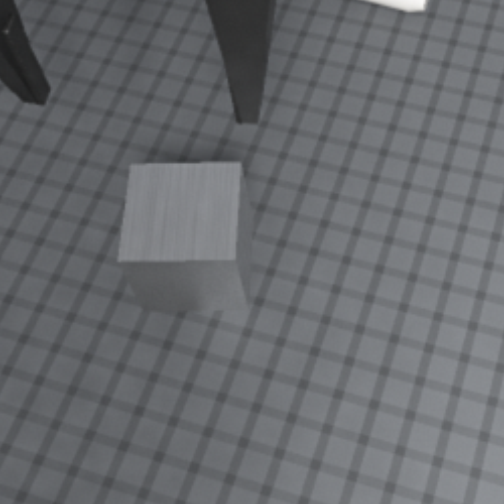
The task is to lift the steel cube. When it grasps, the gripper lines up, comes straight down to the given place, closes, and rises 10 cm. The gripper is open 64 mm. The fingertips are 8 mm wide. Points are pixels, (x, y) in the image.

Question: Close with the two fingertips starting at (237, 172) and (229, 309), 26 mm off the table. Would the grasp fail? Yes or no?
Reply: No
